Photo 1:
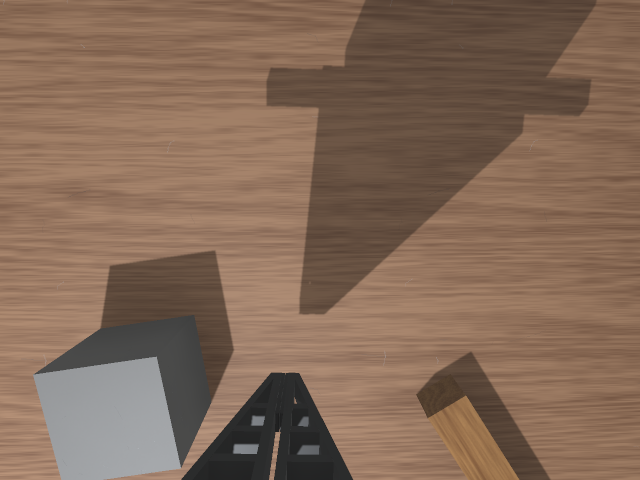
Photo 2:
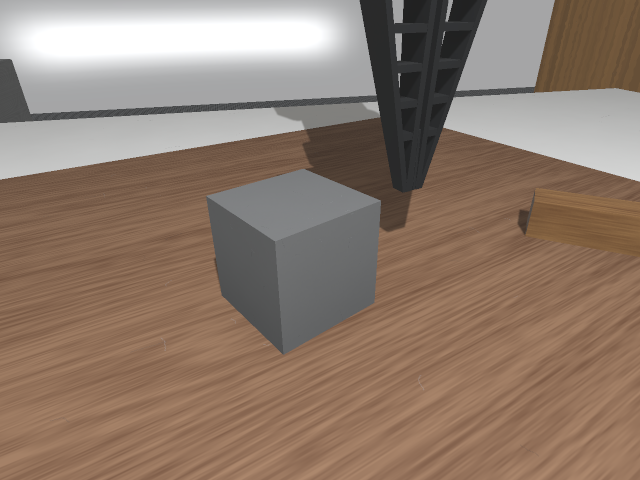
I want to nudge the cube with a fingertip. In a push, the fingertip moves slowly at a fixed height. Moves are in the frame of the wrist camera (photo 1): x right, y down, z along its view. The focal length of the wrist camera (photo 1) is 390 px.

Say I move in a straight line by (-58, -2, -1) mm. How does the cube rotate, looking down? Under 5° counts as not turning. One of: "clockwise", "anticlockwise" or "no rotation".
anticlockwise
